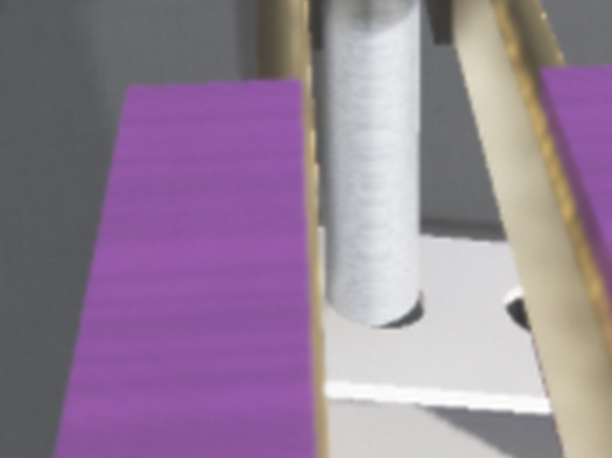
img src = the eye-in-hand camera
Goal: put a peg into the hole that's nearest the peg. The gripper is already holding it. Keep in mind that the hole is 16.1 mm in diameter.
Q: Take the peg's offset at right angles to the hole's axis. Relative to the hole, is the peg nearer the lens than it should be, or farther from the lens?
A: Nearer

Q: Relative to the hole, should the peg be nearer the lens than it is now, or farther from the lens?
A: Farther

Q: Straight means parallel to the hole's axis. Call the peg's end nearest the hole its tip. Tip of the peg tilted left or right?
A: Right

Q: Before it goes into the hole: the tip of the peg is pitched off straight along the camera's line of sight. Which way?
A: Away from the lens

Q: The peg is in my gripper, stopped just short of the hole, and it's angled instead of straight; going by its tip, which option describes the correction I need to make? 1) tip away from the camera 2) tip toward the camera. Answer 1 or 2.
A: 2

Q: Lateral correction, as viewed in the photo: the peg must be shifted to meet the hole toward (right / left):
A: Right

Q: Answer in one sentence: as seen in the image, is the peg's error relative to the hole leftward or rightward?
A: Its error is leftward.

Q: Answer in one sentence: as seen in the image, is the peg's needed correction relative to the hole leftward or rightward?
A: Its needed correction is rightward.
